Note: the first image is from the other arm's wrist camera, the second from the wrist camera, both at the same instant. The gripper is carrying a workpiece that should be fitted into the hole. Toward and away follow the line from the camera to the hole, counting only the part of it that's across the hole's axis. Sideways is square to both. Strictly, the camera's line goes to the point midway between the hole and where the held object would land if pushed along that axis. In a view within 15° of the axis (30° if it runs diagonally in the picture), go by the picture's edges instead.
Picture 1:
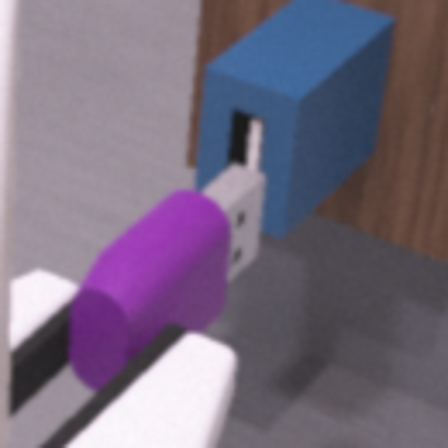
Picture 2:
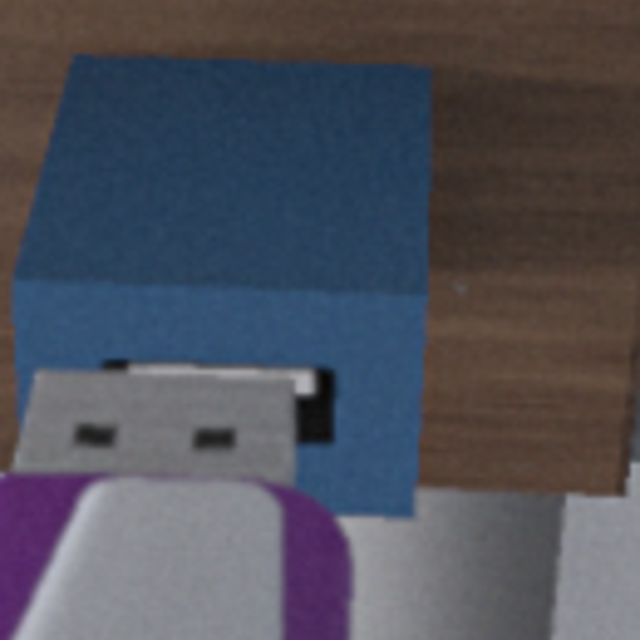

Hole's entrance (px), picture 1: (244,154)
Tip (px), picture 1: (245,209)
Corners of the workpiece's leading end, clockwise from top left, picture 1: (233,162), (266,174), (257,256), (225,244)
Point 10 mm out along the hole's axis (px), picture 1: (205,187)
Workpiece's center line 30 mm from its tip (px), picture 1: (113,328)
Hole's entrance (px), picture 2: (218,403)
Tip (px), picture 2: (166,413)
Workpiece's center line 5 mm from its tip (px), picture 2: (157,471)
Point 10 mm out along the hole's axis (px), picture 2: (203,510)
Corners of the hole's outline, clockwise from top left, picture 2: (100,359), (337,368), (334,446), (102,436)
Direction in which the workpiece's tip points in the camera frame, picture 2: [0.07, -0.61, 0.79]
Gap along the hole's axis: 13.3 mm
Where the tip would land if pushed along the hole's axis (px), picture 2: (190,272)
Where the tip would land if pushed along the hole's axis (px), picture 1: (297,163)
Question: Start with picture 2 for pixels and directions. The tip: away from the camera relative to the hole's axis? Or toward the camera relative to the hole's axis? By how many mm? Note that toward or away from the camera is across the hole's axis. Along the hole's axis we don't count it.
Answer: Toward, 7.3 mm
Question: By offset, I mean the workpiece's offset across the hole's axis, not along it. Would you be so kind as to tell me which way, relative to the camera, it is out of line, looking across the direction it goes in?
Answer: Toward the camera
